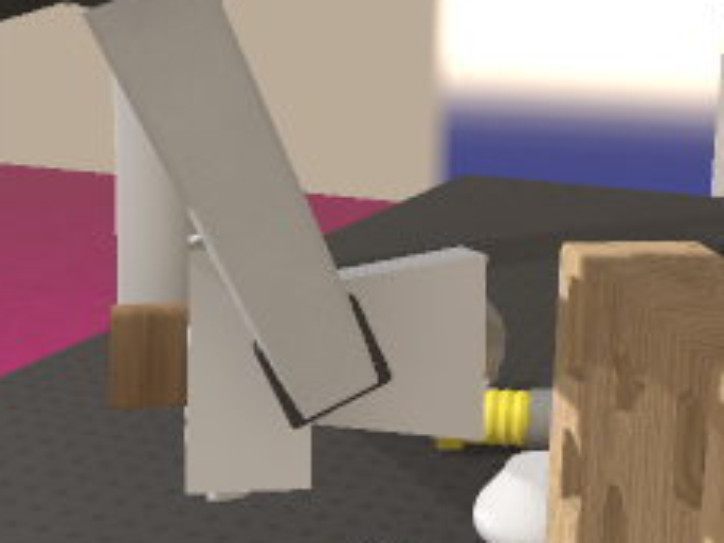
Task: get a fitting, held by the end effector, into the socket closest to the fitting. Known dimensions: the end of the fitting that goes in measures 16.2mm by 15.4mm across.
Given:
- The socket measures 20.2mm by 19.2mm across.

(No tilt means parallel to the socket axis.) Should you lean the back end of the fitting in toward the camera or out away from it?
away
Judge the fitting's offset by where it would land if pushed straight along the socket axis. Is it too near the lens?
Yes
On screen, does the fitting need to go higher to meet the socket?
No
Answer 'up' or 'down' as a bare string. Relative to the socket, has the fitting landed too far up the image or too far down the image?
up
